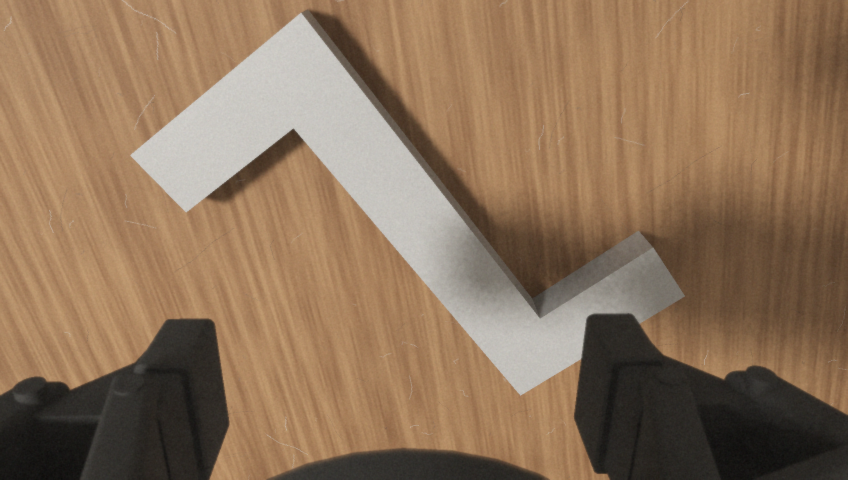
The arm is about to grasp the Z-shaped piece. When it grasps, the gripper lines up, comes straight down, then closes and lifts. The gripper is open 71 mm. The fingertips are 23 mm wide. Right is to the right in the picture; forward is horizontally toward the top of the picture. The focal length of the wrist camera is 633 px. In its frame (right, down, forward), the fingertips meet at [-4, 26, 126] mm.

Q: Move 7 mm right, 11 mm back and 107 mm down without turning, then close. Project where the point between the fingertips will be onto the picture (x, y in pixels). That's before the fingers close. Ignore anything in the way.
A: [422, 219]

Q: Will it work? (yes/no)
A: yes

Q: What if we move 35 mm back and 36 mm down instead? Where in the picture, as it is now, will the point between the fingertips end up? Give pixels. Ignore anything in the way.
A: [403, 397]
